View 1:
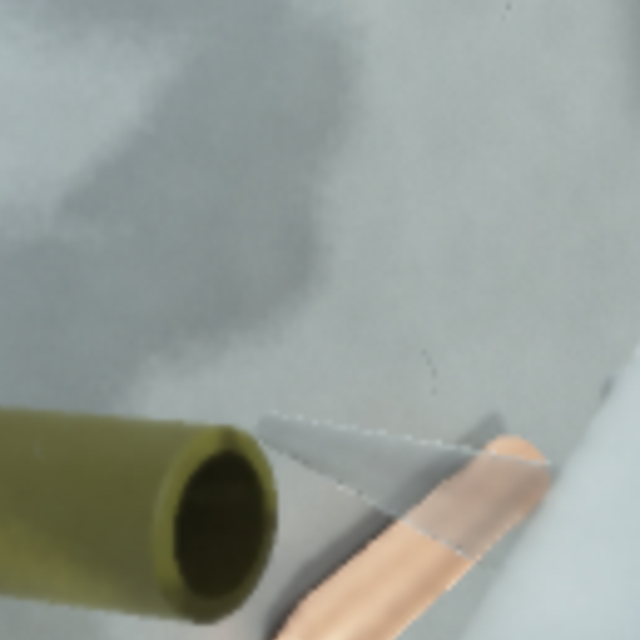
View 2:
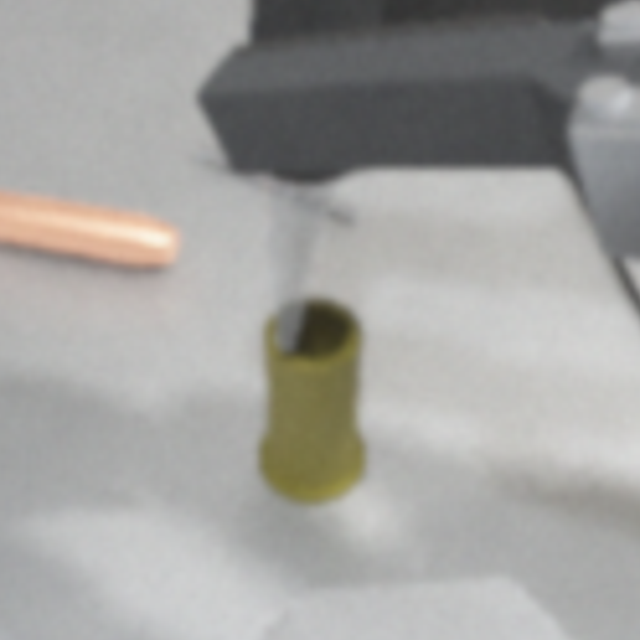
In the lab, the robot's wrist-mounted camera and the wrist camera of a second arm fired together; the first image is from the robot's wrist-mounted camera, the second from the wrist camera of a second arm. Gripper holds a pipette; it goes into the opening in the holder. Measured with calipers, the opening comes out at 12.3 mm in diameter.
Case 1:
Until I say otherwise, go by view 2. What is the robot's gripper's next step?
Tilt the pipette's tail end 5° to the left and 13° nearer to the camera, pivoting on its leading end. Shift the pipette 5 mm to the right and 7 mm further from the camera. Then slide it straight in.
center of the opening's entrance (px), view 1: (221, 524)
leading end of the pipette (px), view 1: (264, 426)
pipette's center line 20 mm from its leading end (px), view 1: (472, 501)
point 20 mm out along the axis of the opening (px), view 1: (422, 547)
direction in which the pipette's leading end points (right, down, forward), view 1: [-0.89, -0.24, 0.39]
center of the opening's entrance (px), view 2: (313, 331)
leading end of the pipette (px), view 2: (285, 346)
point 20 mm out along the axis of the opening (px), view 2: (313, 244)
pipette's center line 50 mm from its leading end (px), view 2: (312, 51)
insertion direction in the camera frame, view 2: [0.01, 0.53, 0.85]
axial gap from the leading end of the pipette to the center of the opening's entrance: 5 mm
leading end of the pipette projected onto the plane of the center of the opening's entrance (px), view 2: (285, 365)
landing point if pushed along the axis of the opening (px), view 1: (219, 422)
